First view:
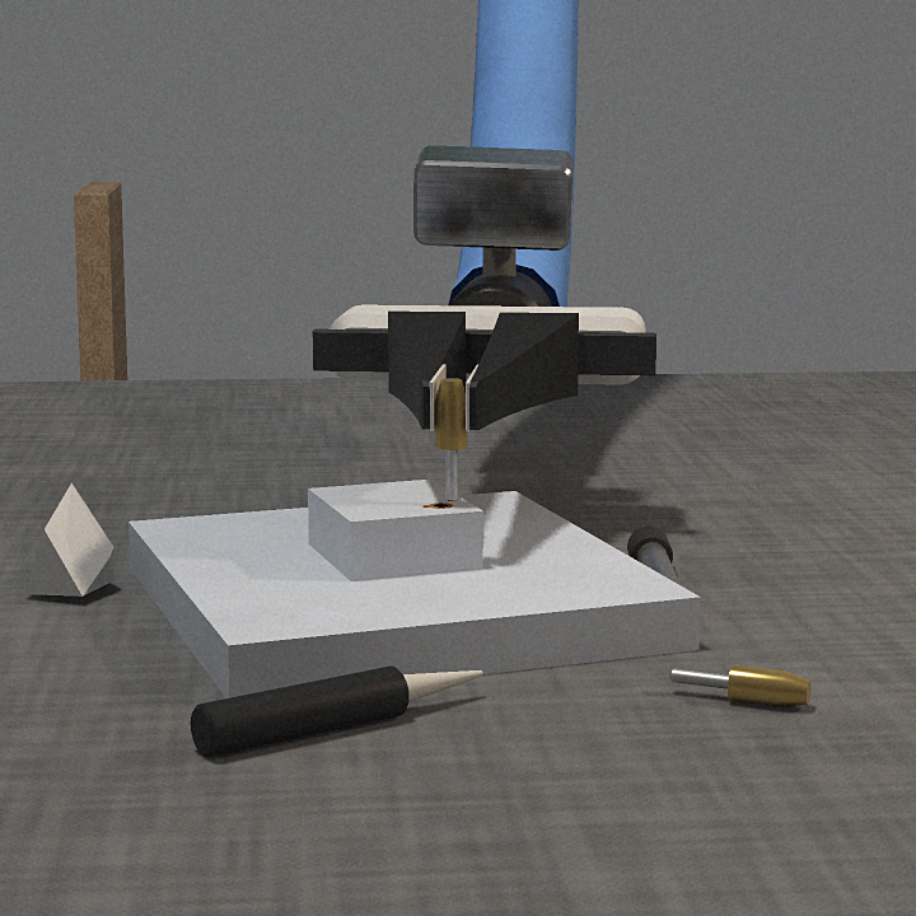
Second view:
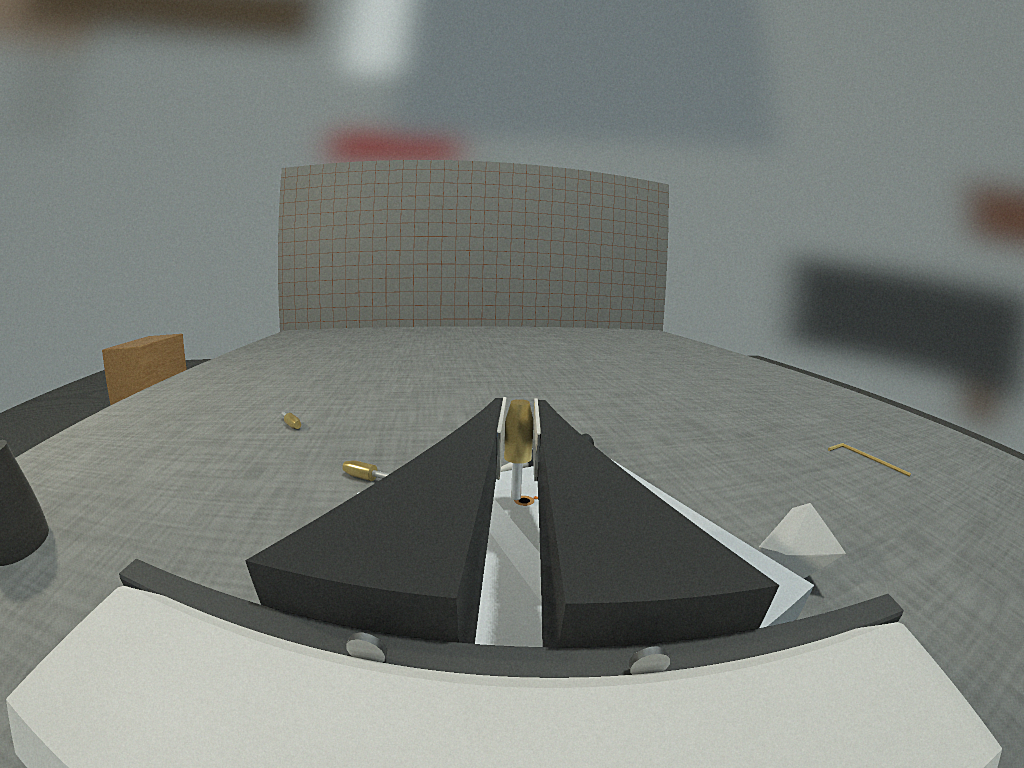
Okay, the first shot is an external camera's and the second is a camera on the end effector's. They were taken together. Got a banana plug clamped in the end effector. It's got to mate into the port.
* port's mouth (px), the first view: [441, 505]
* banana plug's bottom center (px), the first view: [451, 500]
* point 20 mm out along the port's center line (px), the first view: [441, 446]
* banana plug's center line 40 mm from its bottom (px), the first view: [451, 380]
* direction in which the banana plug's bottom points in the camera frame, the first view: [0.00, 0.98, 0.21]
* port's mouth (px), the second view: [524, 500]
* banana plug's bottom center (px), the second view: [515, 498]
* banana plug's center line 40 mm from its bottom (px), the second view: [520, 402]
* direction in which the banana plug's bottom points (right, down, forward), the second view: [-0.04, 0.97, 0.25]
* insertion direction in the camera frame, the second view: [-0.03, 0.97, 0.25]
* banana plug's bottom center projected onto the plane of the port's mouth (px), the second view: [515, 501]
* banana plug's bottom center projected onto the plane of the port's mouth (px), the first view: [451, 505]

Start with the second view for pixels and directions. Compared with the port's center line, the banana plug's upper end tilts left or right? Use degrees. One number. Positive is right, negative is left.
0

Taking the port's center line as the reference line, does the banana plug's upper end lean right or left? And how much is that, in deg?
0 degrees

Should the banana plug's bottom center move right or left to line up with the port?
right

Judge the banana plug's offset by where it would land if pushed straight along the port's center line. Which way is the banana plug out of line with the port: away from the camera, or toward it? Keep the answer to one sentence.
It is out of line toward the camera.
